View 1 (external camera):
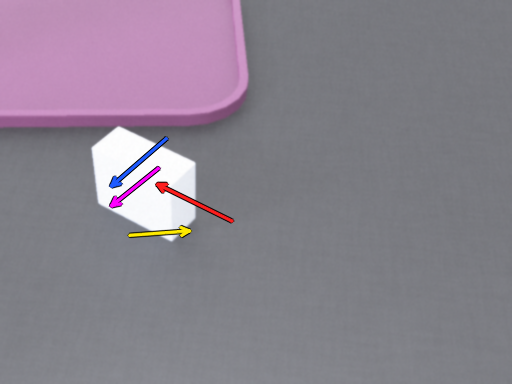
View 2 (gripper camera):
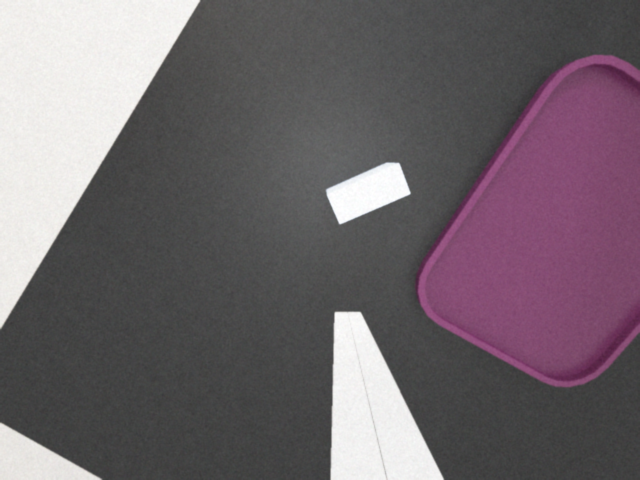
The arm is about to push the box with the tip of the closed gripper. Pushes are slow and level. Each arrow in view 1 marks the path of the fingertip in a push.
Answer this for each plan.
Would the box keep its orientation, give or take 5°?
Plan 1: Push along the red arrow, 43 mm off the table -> No.
